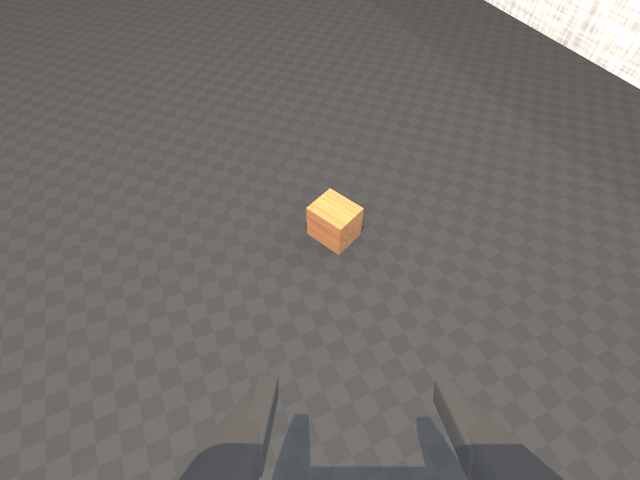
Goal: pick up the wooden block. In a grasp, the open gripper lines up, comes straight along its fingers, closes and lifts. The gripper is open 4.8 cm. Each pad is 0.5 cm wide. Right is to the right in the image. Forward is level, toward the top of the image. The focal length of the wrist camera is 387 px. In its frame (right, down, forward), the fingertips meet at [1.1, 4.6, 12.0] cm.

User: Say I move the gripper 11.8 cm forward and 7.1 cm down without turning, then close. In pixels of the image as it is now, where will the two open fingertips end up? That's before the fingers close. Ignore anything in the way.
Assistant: [299, 235] and [374, 236]

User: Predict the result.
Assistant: It slips out as the fingers close.
